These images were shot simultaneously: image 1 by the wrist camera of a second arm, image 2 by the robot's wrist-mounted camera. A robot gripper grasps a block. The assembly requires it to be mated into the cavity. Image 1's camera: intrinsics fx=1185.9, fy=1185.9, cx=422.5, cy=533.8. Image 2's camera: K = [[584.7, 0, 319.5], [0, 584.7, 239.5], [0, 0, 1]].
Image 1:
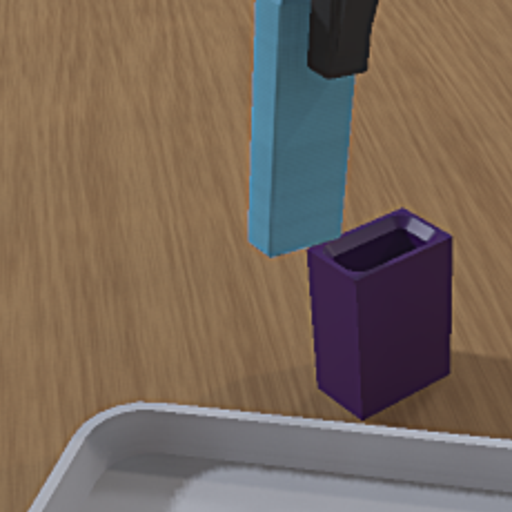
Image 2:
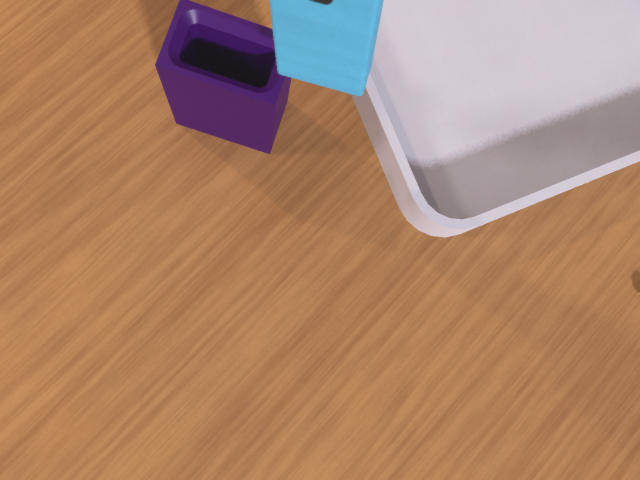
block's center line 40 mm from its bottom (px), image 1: (307, 31)
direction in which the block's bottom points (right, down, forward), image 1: [-0.13, 0.74, 0.66]

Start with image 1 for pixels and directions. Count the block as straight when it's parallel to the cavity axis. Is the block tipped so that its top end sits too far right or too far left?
right
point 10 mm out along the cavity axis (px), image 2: (225, 27)

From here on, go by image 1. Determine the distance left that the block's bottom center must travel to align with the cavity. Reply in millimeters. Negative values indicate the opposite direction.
-17.0
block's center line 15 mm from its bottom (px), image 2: (325, 26)
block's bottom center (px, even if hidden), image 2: (324, 70)

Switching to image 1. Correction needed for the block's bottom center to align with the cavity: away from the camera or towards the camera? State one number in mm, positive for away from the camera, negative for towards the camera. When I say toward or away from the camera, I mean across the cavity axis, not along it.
+11.6

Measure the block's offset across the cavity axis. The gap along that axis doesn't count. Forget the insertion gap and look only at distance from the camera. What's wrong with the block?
Too close to the camera.
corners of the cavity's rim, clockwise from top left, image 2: (190, 15), (279, 46), (265, 86), (175, 56)
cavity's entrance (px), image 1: (380, 242)
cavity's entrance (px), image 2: (227, 51)
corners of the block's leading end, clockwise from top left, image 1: (252, 245), (317, 226), (335, 239), (270, 258)
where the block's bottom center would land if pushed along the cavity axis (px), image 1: (297, 276)

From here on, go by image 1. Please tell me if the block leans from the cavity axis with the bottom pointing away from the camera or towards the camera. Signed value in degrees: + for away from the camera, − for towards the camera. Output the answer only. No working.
-2.1

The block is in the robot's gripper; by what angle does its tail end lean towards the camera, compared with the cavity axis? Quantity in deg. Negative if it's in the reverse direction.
-2.1
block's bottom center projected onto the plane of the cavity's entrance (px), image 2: (319, 86)
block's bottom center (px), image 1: (294, 242)

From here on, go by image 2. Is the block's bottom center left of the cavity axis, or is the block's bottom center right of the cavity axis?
right
